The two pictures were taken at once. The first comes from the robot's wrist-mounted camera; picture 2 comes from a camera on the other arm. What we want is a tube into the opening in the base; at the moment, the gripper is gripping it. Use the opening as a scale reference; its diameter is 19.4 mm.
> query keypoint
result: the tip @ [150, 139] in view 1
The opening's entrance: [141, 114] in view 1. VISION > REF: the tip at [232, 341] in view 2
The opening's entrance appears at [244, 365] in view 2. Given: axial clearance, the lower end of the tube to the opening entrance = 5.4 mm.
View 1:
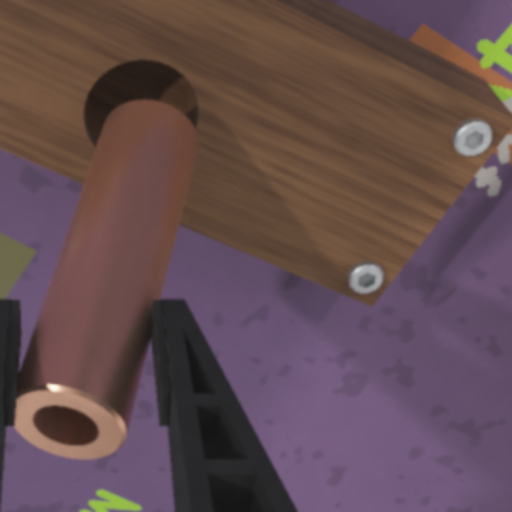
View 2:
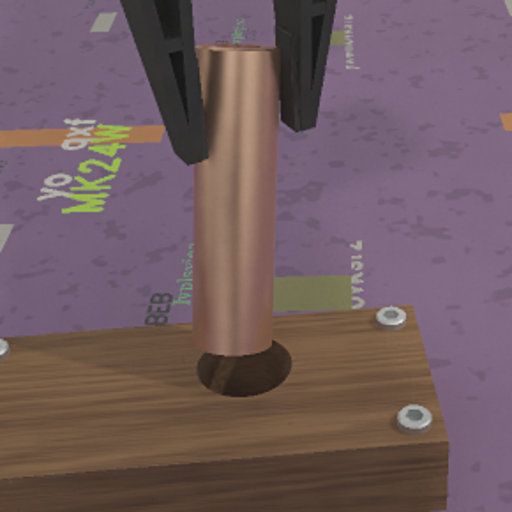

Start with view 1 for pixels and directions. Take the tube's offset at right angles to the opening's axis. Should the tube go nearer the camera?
Yes

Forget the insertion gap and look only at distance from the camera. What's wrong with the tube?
Too far from the camera.

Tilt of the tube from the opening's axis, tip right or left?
right

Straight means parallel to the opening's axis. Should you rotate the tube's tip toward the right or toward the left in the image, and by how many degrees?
Toward the left, 15.3°

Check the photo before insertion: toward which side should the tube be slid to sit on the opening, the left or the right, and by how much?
The left, 1.0 mm

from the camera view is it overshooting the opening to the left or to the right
to the right

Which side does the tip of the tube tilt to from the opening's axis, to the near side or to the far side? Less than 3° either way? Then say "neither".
near side

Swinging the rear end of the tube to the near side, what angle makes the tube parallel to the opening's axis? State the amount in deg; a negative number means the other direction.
12.3
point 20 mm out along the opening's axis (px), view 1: [147, 170]
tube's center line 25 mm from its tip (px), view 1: [118, 245]
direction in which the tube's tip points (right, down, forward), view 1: [0.23, -0.75, 0.62]
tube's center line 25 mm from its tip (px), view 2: [234, 220]
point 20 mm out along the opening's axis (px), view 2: [236, 284]
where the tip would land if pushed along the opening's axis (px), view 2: [234, 362]
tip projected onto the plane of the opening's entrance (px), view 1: [148, 125]
